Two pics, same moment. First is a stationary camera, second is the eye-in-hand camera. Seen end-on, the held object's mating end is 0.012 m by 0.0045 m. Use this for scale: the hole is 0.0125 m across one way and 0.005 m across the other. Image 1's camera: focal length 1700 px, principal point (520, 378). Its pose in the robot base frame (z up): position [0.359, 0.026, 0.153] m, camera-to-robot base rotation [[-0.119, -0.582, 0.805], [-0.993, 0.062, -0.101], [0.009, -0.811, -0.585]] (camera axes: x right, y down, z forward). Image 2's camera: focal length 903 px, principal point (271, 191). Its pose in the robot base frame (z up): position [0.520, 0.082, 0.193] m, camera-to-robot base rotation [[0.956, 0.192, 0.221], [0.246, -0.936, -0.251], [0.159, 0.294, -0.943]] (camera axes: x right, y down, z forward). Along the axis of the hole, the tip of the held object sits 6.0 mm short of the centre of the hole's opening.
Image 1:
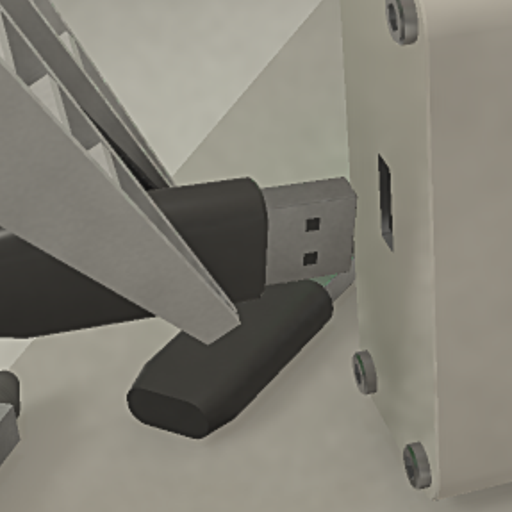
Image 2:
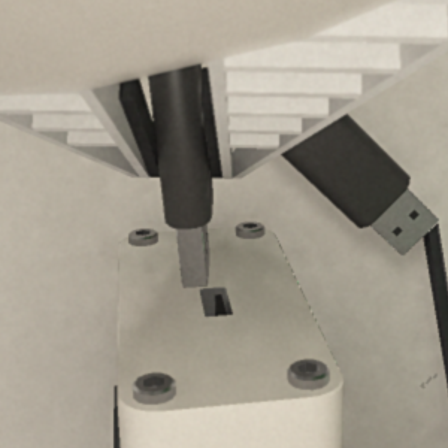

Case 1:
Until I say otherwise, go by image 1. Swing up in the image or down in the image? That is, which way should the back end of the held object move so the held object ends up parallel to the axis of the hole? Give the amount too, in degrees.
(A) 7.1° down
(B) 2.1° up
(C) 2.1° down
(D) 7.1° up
C
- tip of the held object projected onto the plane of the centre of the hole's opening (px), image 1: (393, 215)
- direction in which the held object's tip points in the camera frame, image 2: [0.06, 0.92, 0.38]
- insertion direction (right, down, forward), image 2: [0.01, 0.95, 0.30]
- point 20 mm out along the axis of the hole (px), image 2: (212, 196)
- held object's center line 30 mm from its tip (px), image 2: (179, 111)
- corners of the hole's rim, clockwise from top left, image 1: (377, 151), (390, 169), (393, 254), (381, 235)
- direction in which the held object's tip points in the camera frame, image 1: [0.90, -0.18, 0.40]
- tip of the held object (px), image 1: (348, 224)

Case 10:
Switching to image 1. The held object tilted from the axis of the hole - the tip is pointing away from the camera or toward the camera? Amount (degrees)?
away, 5.5°

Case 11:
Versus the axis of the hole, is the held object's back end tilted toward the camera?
yes

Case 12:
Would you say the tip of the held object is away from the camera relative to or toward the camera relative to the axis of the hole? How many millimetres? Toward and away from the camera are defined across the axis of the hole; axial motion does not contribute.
toward, 3 mm

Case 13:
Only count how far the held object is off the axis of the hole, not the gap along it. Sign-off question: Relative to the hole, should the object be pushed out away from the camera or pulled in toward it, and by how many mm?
Out away from the camera, 3 mm
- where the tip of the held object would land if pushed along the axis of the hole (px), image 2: (198, 302)
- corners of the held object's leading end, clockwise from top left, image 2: (186, 257), (210, 255), (208, 286), (182, 288)
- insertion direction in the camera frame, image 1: [0.93, -0.21, 0.31]
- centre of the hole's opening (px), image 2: (215, 301)

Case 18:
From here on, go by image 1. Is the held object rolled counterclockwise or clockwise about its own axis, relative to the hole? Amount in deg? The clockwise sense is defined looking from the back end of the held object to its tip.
clockwise, 7.5°
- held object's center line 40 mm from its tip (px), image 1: (26, 274)
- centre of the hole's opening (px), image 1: (385, 203)
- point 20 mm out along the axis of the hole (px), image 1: (233, 232)

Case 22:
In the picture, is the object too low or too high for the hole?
It's too low in the picture.
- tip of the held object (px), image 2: (196, 271)
